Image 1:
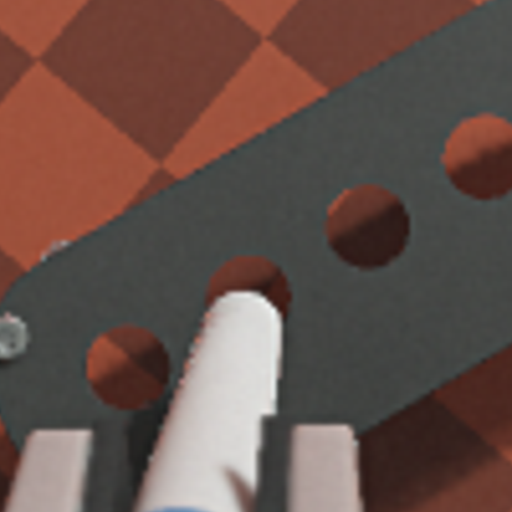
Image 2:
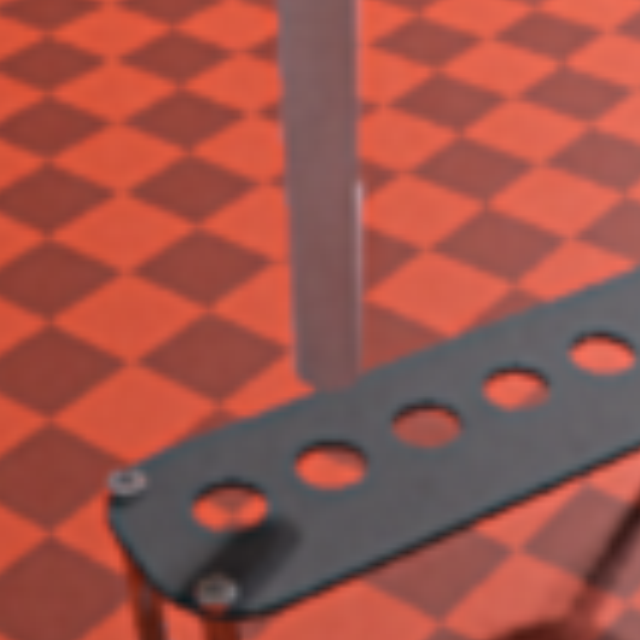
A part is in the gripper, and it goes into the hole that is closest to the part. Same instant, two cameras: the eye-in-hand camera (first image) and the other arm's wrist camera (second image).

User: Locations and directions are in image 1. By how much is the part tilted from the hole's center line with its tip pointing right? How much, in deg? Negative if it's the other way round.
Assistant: -0.8
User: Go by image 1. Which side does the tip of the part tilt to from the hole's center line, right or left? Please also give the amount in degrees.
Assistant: Left, 0.8°
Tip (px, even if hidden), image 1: (241, 333)
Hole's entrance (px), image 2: (331, 463)
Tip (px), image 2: (328, 373)
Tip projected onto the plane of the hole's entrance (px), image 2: (332, 464)
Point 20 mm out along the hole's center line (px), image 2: (326, 343)
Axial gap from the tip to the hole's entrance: 15 mm
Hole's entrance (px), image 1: (248, 298)
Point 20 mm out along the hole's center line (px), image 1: (238, 340)
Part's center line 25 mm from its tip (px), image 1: (230, 380)
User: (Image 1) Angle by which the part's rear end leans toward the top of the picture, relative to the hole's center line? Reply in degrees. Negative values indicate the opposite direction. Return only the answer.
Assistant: 3.3
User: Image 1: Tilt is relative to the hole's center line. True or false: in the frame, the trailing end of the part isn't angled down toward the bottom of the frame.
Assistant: True
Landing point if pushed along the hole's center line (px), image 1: (248, 301)
